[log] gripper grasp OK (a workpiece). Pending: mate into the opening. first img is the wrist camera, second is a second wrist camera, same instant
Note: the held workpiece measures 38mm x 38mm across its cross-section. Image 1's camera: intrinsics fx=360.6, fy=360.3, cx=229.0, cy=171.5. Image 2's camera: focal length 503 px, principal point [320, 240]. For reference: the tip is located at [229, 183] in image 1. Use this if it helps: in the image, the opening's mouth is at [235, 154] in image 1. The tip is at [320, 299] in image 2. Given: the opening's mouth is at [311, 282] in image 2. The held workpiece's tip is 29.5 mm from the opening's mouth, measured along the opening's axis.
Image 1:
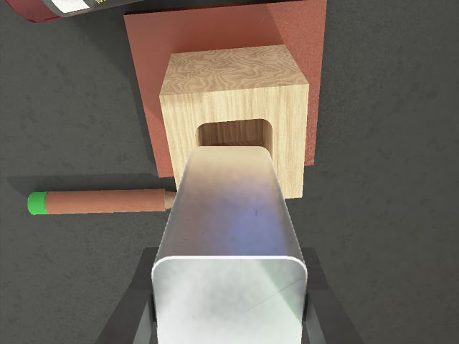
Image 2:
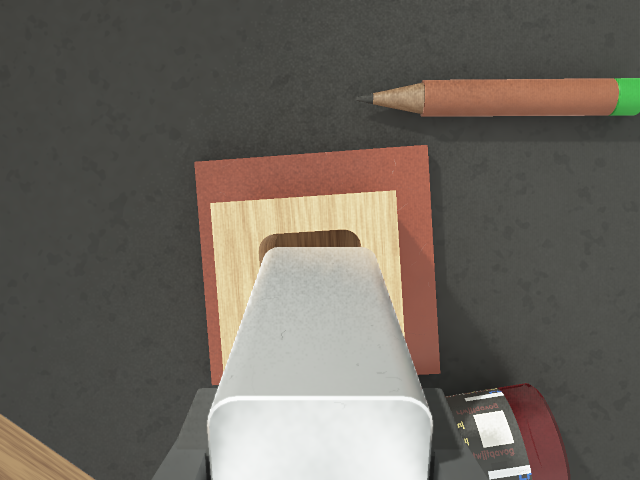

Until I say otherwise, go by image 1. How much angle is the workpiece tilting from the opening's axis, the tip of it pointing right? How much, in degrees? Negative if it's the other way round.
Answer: 1.5

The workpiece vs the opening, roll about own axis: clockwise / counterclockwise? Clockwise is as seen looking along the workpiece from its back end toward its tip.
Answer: clockwise

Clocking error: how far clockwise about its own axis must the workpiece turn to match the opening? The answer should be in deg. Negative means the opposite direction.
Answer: -4.1

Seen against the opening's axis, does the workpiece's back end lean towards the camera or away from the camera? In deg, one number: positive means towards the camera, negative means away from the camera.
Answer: 13.1

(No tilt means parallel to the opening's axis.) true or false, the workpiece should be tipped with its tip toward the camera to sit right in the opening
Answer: true

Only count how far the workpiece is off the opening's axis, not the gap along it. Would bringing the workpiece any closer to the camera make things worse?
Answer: Yes

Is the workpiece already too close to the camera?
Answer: Yes
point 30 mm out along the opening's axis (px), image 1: [239, 187]
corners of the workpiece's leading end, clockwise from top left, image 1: [189, 146], [269, 146], [266, 217], [192, 217]
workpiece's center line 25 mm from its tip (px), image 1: [229, 208]
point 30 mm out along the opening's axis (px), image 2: [306, 294]
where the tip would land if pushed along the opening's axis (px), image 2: [323, 287]
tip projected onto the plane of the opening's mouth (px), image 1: [227, 151]

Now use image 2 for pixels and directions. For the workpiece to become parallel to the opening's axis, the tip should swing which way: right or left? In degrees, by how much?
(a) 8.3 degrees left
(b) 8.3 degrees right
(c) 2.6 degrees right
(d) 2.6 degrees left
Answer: c

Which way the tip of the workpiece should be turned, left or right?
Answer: It should be turned to the right.
